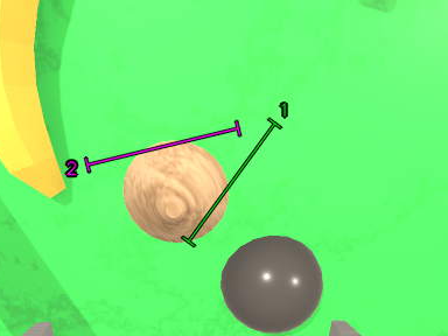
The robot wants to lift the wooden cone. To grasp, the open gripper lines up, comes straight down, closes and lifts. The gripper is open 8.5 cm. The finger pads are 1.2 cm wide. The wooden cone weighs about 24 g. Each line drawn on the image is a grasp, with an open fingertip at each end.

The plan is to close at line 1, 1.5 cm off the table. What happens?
A finger catches its edge, and pushes it aside.
